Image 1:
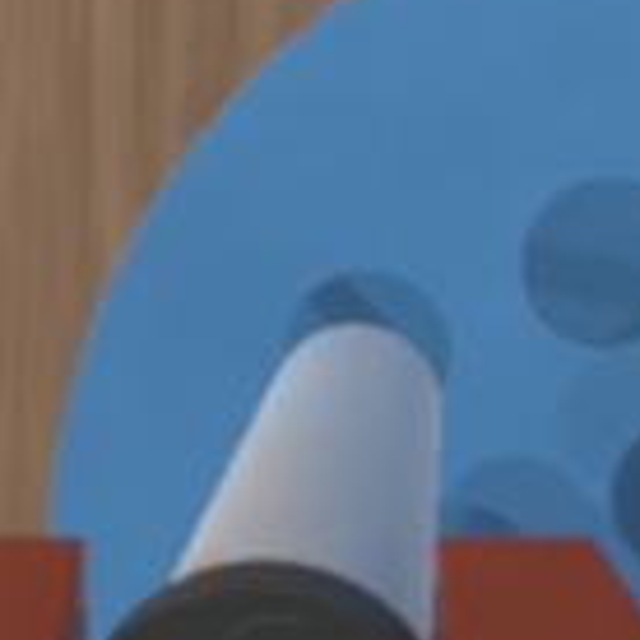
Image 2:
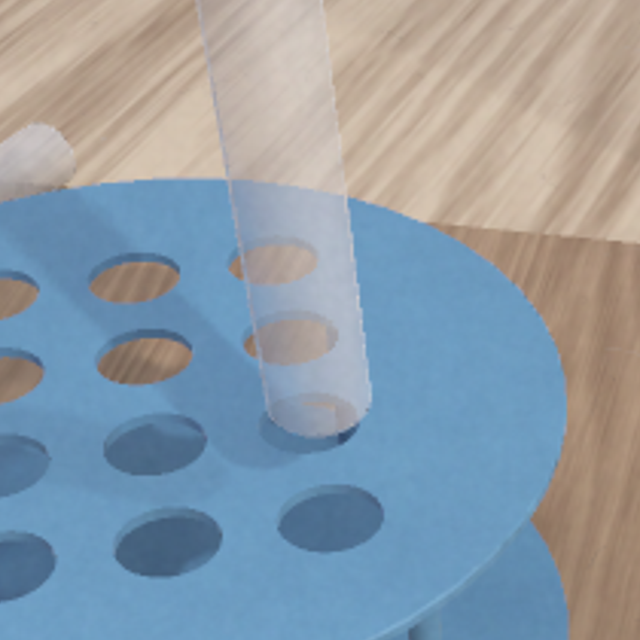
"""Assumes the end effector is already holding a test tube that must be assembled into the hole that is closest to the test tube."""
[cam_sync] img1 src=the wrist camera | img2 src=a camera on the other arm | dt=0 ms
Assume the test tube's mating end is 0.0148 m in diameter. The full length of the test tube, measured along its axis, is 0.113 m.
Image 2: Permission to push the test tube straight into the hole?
Not yet. Swing the test tube's back end 3 degrees further from the camera, pivoting on its leading end. Move the test tube 1.2 mm nearer to the camera. Then slide it straight in.
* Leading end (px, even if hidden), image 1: [356, 407]
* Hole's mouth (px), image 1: [366, 354]
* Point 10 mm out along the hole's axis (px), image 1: [361, 373]
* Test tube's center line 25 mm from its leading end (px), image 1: [343, 455]
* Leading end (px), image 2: [319, 406]
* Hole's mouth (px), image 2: [330, 517]
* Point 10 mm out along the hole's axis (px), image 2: [323, 464]
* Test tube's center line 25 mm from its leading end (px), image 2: [298, 259]
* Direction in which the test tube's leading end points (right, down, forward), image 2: [0.02, 0.67, 0.74]
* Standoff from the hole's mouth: 19.3 mm
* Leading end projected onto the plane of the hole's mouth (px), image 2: [332, 512]
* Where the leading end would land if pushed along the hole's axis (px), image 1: [366, 367]
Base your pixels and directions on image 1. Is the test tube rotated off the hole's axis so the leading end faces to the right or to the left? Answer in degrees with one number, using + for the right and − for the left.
0
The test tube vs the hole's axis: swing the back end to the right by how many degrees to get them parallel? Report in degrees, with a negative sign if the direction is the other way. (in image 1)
0
